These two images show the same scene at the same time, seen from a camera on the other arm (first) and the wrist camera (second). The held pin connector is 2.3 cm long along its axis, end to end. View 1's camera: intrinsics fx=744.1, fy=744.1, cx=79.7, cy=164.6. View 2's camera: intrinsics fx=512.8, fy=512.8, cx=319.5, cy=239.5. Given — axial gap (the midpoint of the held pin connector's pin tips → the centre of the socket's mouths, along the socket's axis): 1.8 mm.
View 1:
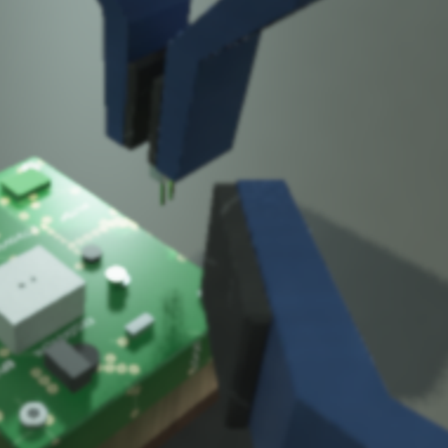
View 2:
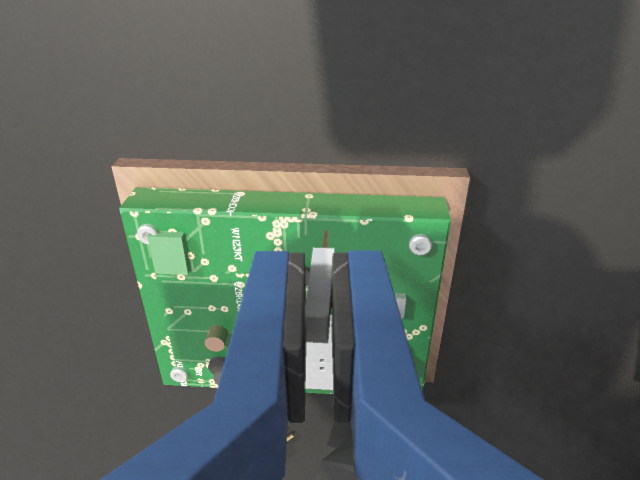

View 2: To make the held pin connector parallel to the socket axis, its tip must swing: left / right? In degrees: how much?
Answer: 0°

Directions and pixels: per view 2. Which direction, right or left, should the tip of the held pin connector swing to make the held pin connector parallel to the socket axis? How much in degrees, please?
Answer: 0°

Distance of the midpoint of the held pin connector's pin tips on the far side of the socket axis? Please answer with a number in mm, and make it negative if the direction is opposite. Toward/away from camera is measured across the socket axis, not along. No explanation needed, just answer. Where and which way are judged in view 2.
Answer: -35.2

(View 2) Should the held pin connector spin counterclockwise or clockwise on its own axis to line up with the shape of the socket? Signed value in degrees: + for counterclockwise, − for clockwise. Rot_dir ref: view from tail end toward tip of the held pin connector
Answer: 0

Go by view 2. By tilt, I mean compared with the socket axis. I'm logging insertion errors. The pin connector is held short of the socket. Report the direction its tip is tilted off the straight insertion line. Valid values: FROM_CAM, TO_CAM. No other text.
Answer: TO_CAM

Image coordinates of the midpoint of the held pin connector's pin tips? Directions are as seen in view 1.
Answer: (166, 201)

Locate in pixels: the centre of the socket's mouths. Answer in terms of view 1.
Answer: (27, 282)

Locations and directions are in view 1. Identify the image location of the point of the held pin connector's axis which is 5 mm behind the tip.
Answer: (167, 182)

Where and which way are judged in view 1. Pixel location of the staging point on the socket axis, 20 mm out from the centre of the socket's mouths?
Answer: (22, 192)

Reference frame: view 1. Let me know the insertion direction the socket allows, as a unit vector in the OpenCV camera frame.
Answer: [0.00, 0.83, 0.55]

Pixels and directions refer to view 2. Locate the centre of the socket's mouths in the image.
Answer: (322, 365)

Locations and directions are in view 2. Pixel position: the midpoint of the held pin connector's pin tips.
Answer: (326, 237)

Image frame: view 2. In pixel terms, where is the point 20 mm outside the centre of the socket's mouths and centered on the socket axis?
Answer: (315, 444)

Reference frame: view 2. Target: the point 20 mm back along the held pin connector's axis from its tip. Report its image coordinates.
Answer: (317, 317)

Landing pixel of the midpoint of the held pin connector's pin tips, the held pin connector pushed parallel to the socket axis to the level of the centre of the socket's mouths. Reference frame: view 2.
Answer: (326, 232)

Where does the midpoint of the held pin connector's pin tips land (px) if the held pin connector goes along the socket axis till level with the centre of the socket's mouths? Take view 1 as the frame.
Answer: (166, 208)

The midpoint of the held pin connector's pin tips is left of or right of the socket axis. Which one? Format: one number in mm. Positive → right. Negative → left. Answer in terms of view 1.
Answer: +26.5

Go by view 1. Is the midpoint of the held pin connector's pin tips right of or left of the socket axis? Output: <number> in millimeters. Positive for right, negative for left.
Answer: +26.5
